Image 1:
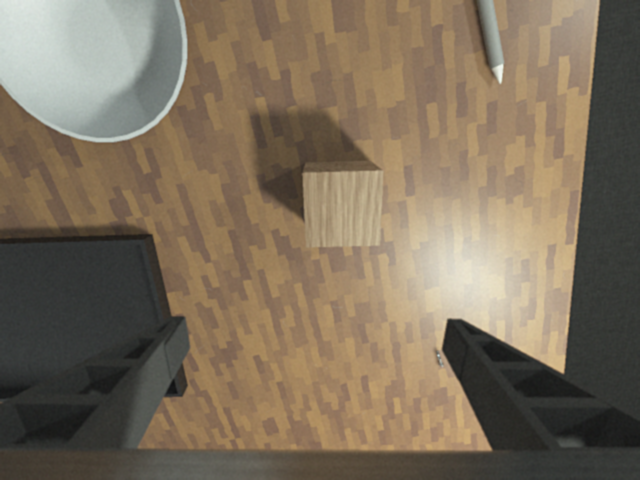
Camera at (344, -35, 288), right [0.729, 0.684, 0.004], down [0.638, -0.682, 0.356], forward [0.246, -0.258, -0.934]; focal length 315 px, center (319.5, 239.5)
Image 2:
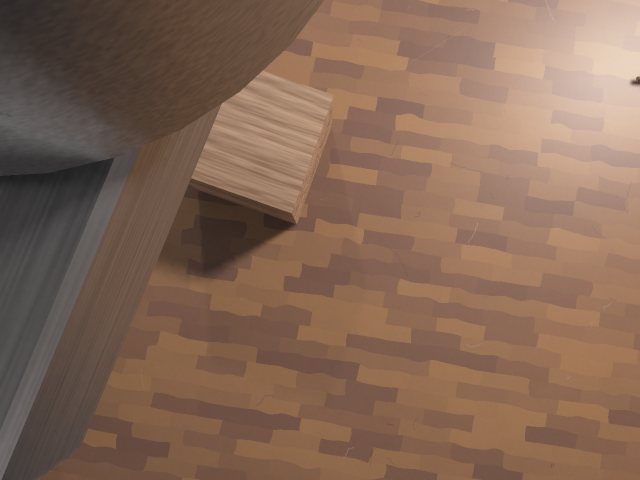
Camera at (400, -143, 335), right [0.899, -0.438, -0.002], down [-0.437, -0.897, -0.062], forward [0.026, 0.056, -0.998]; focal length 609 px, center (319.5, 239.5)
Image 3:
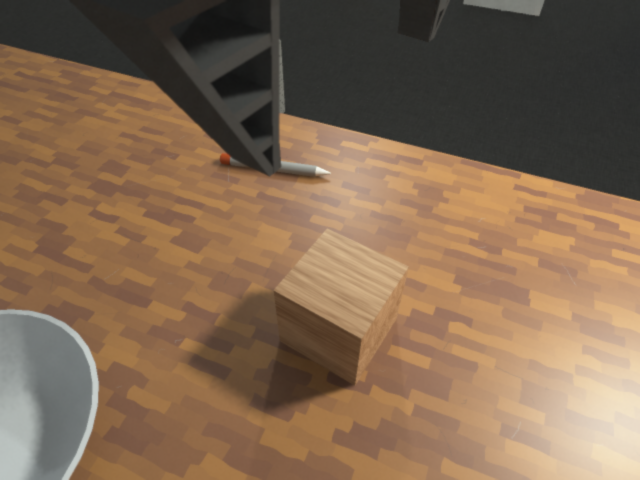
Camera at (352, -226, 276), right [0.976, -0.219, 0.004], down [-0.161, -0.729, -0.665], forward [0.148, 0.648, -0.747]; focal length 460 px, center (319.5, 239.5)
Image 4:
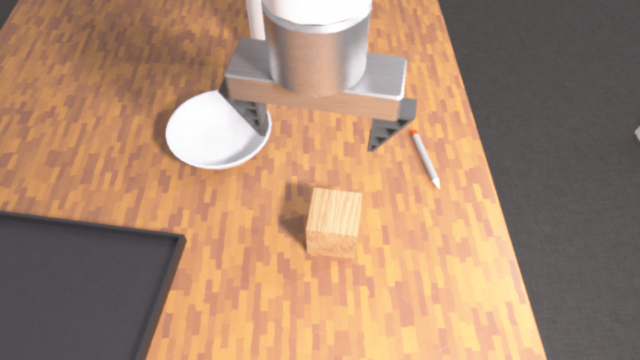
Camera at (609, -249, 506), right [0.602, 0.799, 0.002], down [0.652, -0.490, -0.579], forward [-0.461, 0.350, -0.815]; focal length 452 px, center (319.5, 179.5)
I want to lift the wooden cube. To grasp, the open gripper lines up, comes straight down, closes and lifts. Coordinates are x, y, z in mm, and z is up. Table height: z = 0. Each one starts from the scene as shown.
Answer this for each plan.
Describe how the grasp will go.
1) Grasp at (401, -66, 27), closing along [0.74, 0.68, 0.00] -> It's held firmly, and lifts cleanly.
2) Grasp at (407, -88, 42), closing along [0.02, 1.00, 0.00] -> A finger hits the wooden cube on the way in.
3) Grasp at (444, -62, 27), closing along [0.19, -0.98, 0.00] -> It slips out as the fingers close.
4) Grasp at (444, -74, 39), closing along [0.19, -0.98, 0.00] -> It slips out of the fingers as they lift.
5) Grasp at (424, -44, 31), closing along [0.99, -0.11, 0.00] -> It slips out as the fingers close.
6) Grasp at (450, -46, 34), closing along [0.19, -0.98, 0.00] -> The fingers miss it, and close on air.
